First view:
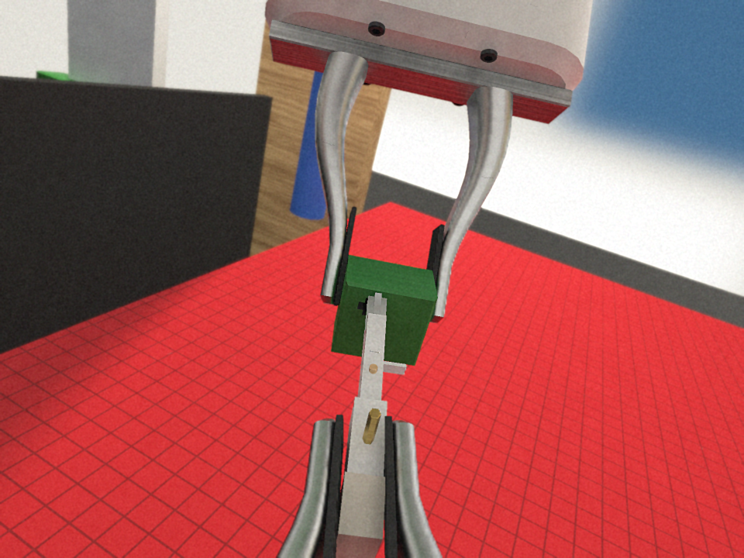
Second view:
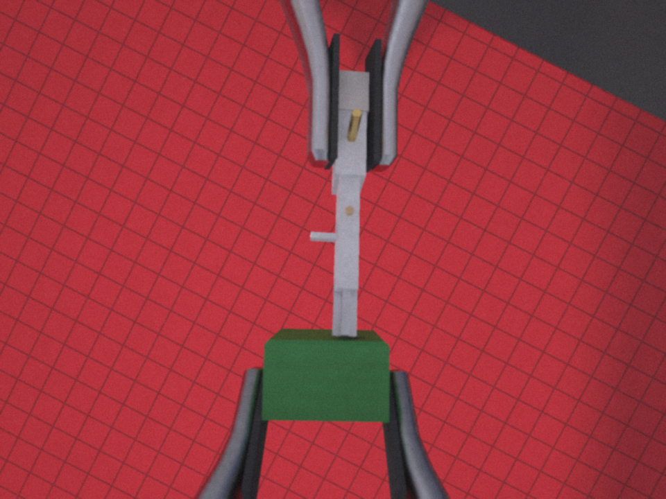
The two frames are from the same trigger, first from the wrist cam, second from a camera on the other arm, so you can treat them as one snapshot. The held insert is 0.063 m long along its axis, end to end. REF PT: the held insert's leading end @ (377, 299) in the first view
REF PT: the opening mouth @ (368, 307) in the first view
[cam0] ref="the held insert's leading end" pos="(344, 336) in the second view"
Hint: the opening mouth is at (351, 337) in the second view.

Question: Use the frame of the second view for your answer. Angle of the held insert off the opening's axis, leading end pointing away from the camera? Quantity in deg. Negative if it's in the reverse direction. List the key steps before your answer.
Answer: If it were straight, the held insert would be seen about 84° from end-on
It's seen about 96° from end-on
Its back end leans 96 - 84 = 12° away from the camera, so its leading end points towards the camera
So: -12
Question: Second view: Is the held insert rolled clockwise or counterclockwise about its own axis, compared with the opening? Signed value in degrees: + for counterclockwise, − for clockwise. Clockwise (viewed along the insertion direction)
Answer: 3
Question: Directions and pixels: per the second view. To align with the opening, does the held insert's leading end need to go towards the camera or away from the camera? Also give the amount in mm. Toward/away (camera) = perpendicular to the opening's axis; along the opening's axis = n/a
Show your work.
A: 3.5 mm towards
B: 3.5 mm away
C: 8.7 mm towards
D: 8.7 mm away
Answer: The second view: leading end at (344, 336), opening at (351, 337)
The first view: leading end at (377, 299), opening at (368, 307)
Let g be the gap along the axis, d the offset away from the second view's camera, and s the offset to the right in the second view
s ≈ -1.6 mm
In the second view it looks 0.2 mm out along the axis: 0.99 g + 0.12 d = 0.2
In the first view it looks -2.2 mm out along the axis: 0.56 g + 0.81 d - 0.19 s = -2.2
Solving: g = 0.6 mm, d = -3.5 mm
So: B
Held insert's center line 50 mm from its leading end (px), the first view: (362, 479)
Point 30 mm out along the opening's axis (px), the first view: (366, 382)
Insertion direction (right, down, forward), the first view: [0.01, -0.51, 0.86]
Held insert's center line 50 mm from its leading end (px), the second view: (349, 131)
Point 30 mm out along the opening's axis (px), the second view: (353, 203)
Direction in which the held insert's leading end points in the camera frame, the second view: [-0.03, 0.95, -0.30]
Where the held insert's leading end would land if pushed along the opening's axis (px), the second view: (344, 339)
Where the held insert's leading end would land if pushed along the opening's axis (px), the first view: (377, 297)
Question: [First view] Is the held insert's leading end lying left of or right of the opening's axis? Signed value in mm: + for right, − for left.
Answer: 2.5
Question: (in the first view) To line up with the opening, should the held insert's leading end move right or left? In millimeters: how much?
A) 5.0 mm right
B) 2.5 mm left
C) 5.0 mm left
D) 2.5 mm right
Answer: B
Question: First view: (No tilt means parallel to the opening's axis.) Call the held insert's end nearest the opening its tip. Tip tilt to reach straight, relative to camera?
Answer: 12° away from the camera.
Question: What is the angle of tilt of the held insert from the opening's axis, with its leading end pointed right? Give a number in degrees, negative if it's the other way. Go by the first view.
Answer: 3
